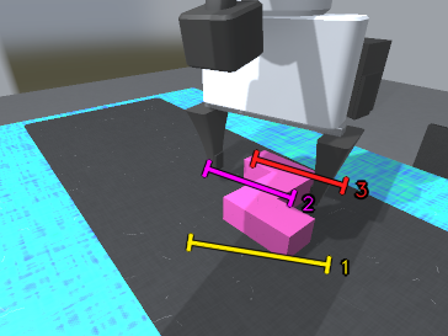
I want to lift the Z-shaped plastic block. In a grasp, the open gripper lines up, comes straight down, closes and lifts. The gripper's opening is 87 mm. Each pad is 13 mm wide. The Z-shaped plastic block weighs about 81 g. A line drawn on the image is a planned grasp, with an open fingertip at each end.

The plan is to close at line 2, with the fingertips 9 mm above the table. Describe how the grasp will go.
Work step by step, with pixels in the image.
Open fingertips: [206, 168] and [292, 198]
Way in: a finger hits the Z-shaped plastic block at [298, 182].
Answer: A finger hits the Z-shaped plastic block on the way in.
